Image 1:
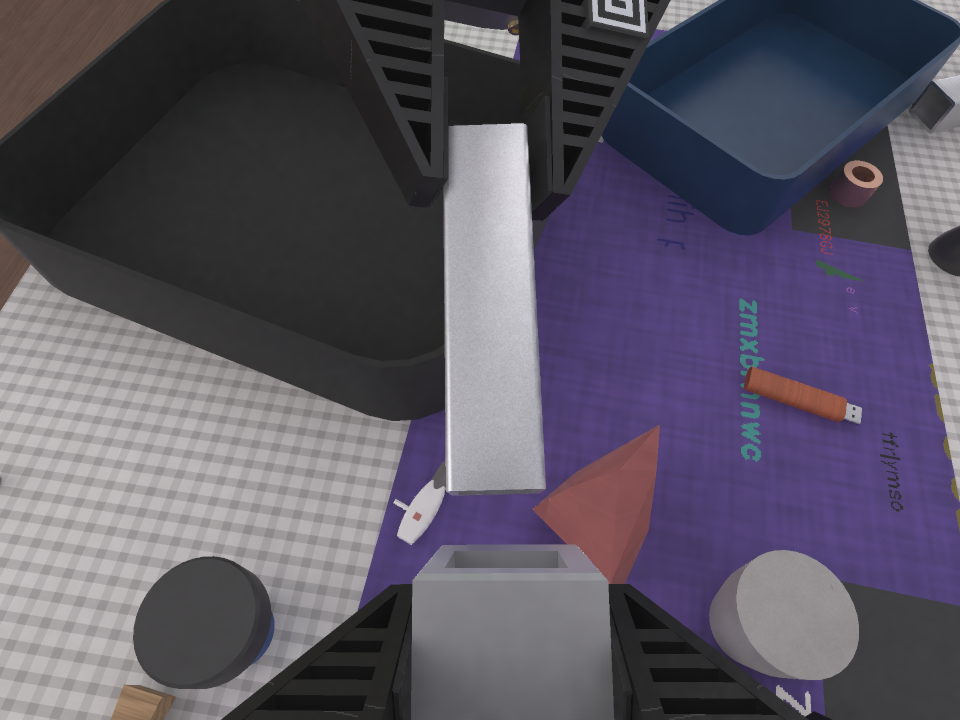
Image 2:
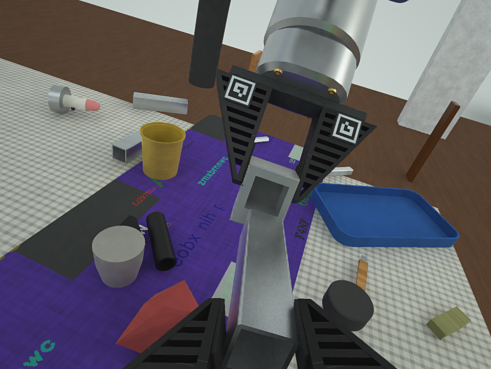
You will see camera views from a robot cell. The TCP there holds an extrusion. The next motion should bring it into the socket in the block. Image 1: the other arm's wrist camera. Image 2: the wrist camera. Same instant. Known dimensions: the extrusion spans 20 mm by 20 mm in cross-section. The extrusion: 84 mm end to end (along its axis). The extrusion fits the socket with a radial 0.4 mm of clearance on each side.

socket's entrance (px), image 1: (506, 558)
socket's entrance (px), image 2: (266, 197)
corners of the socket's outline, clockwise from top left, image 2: (255, 175), (289, 187), (276, 218), (244, 207)

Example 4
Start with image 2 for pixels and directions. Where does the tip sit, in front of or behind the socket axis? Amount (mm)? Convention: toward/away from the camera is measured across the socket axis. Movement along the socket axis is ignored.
behind, 14.8 mm
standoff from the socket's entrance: 11.4 mm
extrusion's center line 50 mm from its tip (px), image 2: (260, 285)
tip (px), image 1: (495, 492)
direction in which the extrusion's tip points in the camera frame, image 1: [0.02, 0.96, -0.26]

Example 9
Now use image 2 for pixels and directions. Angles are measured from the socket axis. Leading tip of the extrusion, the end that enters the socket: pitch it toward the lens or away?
Away
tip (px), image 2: (261, 228)

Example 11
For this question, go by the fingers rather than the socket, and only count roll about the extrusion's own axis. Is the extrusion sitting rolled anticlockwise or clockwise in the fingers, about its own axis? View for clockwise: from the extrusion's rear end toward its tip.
clockwise
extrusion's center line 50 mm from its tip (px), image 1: (489, 275)
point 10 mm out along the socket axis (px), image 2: (266, 202)
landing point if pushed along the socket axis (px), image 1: (496, 547)
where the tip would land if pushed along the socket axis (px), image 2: (261, 221)
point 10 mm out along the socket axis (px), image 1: (505, 503)
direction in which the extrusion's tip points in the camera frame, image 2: [0.06, -0.34, 0.94]

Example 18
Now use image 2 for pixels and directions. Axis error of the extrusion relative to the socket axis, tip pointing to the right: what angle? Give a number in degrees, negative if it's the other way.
1

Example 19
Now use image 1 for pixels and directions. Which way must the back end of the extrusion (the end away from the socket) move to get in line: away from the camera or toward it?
Toward it

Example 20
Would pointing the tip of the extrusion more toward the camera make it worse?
Yes
